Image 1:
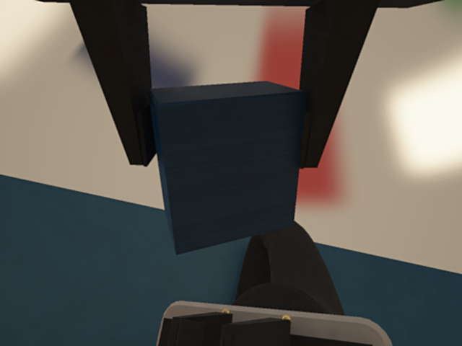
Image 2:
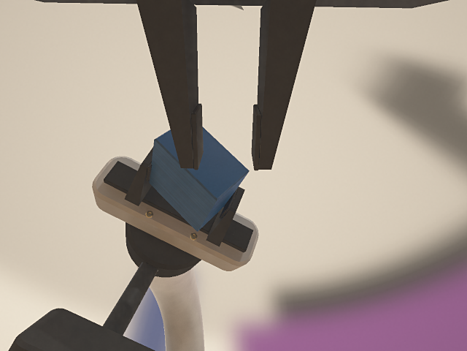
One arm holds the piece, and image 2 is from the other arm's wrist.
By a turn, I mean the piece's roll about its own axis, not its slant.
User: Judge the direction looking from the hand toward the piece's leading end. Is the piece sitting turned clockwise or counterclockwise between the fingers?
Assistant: Counterclockwise
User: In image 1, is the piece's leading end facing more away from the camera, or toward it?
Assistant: Away
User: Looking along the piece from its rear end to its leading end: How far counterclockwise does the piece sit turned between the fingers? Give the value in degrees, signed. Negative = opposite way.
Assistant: +20
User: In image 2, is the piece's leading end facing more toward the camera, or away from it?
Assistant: Toward
